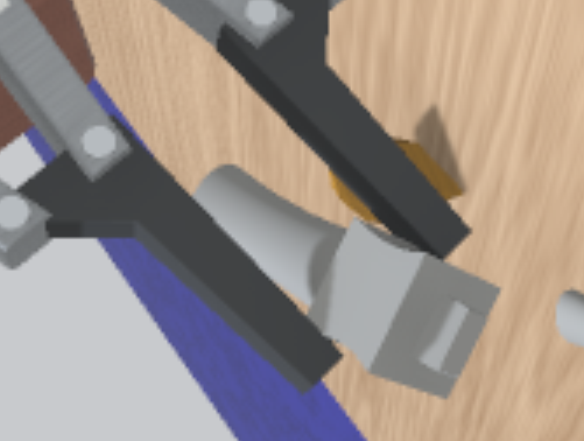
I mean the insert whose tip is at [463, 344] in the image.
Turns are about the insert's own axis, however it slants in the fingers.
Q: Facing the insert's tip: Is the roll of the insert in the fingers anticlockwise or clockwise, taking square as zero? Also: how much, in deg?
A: 28° anticlockwise

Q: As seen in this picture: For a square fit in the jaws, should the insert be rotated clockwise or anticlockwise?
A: clockwise

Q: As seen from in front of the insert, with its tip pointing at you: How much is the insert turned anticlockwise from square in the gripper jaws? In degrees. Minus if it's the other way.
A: +28
